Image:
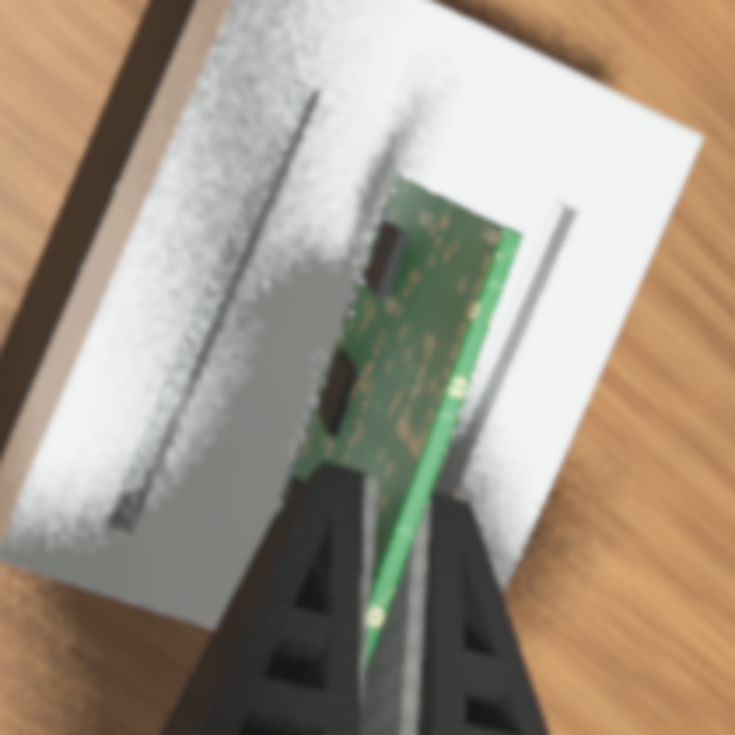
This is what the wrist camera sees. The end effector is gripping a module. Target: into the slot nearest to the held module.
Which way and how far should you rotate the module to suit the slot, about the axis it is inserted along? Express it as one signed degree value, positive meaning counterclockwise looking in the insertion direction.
-4°

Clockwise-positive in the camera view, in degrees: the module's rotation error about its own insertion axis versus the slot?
-4°

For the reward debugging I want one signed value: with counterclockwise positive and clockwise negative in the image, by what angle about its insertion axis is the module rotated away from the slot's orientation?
4°

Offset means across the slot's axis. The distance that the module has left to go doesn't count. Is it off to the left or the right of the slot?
right

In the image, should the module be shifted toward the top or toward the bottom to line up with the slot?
Toward the top

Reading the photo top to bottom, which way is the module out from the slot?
Toward the bottom

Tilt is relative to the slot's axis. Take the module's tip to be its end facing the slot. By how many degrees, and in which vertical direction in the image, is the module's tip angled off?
2° down

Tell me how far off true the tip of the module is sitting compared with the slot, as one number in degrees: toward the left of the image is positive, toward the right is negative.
-8°

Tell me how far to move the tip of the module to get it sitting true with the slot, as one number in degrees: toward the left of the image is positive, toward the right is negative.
8°
